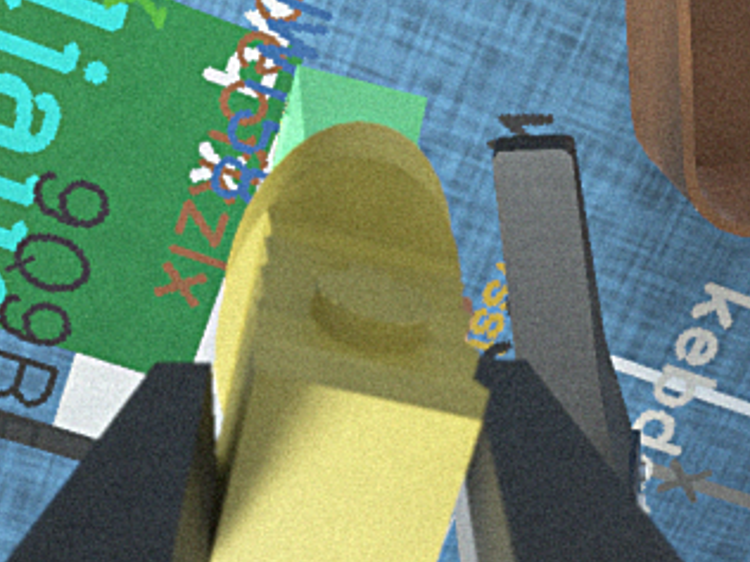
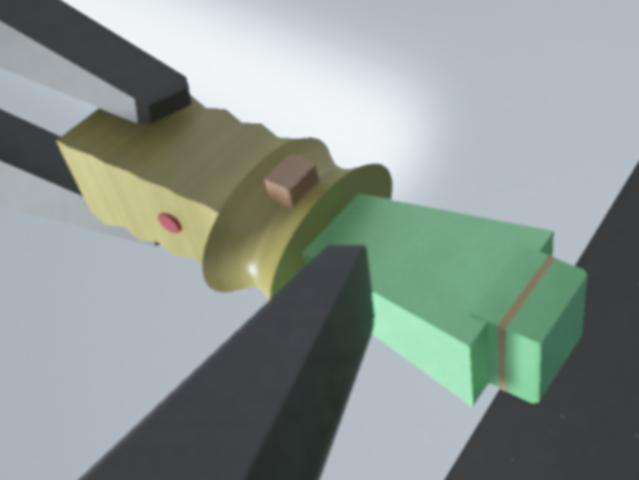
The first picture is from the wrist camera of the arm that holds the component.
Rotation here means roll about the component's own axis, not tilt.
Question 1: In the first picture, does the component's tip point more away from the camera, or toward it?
Away
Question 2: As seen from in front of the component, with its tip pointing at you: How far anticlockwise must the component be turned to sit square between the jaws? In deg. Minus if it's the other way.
-14.3
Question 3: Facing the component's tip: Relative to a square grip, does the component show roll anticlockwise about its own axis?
Yes
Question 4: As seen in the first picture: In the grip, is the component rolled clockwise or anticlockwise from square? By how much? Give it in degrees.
14.3° clockwise
